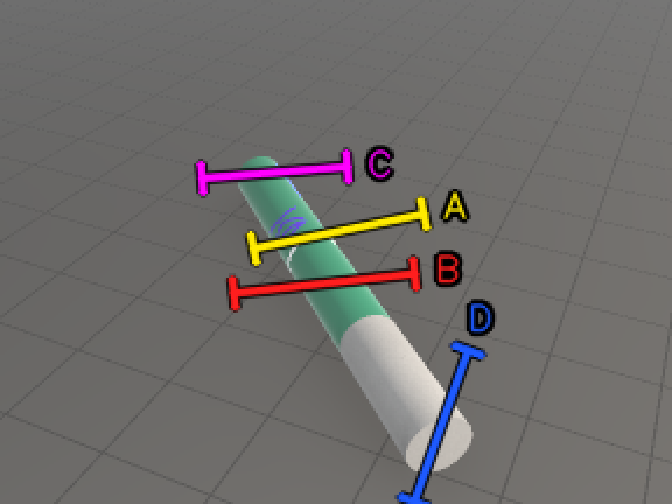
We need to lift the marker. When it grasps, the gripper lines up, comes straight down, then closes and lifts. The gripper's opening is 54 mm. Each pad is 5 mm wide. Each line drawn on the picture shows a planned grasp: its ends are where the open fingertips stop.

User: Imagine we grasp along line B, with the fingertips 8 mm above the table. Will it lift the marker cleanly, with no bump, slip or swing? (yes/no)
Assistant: yes
